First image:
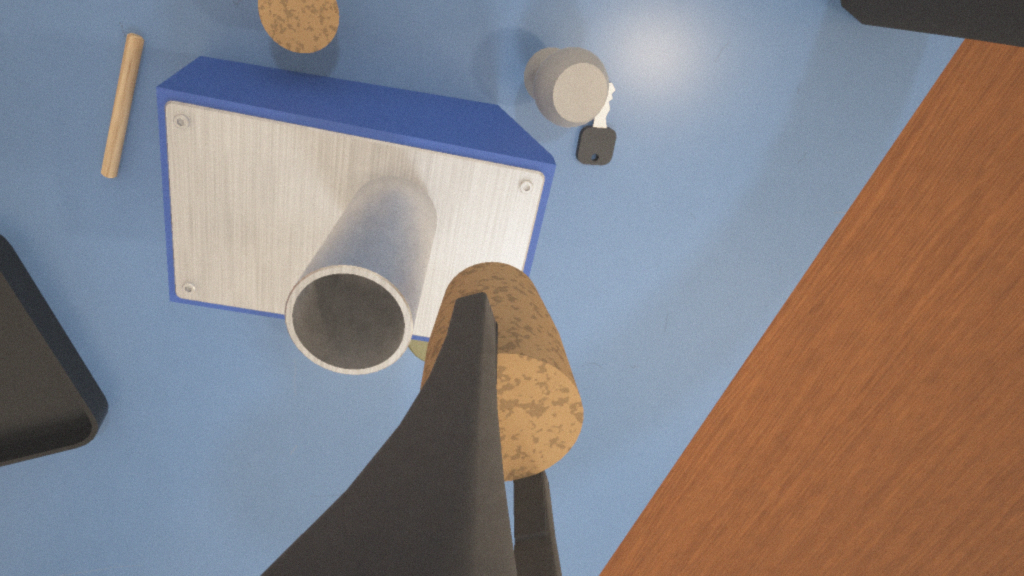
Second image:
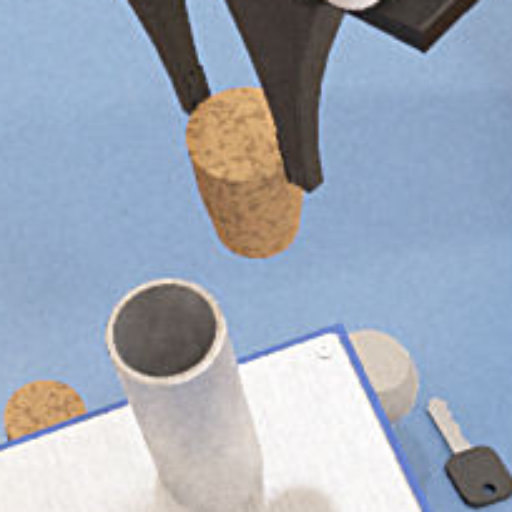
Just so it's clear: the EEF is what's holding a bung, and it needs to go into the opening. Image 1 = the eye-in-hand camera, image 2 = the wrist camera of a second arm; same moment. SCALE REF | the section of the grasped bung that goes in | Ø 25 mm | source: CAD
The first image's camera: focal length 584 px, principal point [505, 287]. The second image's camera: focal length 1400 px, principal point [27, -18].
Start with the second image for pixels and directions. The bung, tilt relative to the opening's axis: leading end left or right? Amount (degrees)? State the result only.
2.8° left
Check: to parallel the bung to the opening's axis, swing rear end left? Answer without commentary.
yes
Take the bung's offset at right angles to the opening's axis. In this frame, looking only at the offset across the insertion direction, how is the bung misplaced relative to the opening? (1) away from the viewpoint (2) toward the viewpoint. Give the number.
1
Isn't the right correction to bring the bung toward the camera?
Yes
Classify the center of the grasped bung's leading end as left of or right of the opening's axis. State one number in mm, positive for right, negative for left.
28.8
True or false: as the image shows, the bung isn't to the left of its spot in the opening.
True
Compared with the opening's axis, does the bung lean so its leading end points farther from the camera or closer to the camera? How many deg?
1.6° farther
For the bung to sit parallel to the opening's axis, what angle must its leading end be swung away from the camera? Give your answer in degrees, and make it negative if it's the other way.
-1.6
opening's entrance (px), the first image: [348, 323]
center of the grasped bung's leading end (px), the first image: [491, 304]
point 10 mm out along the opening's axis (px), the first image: [338, 347]
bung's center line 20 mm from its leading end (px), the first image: [495, 360]
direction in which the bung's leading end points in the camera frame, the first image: [-0.06, -0.49, 0.87]
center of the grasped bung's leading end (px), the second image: [257, 222]
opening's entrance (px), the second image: [164, 329]
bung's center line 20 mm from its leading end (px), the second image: [250, 174]
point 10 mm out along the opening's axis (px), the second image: [156, 307]
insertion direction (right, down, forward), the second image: [0.25, 0.69, 0.68]
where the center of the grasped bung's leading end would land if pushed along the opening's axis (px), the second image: [261, 239]
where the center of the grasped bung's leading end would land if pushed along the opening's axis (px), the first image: [491, 289]
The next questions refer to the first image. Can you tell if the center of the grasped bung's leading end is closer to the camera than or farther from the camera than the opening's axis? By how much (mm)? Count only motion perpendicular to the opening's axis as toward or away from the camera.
16.5 mm closer
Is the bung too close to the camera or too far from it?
Too close
